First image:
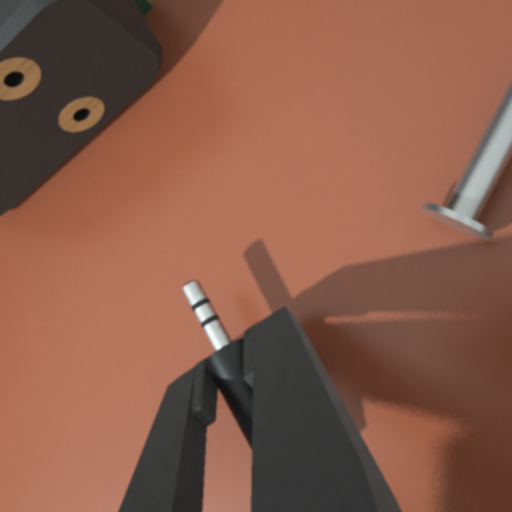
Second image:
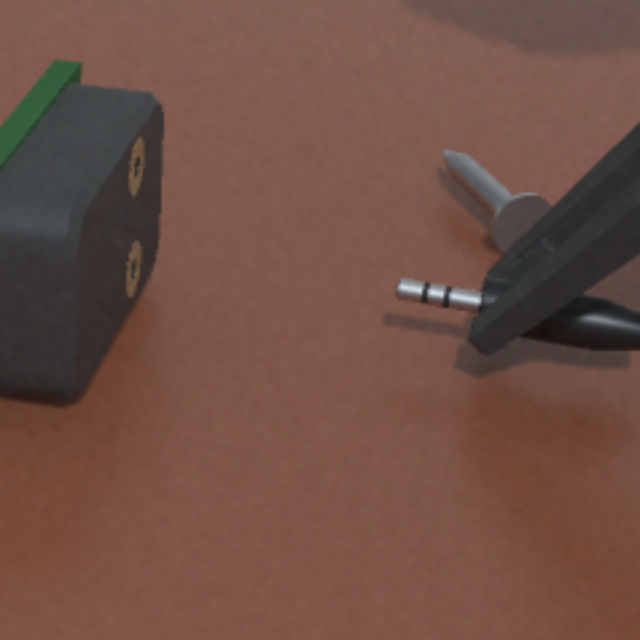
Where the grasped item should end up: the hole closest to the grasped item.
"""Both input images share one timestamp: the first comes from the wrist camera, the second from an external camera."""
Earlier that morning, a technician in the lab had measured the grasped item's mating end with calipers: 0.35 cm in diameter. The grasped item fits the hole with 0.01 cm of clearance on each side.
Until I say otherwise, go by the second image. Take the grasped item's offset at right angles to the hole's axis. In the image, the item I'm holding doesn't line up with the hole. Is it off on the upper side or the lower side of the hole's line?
upper
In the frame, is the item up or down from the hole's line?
It's up from the line in the frame.
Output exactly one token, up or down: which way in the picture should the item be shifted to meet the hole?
down
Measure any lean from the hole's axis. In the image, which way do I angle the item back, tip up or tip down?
Tip down
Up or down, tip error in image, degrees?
Up 3°
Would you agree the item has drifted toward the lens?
No
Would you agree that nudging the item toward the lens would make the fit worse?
No
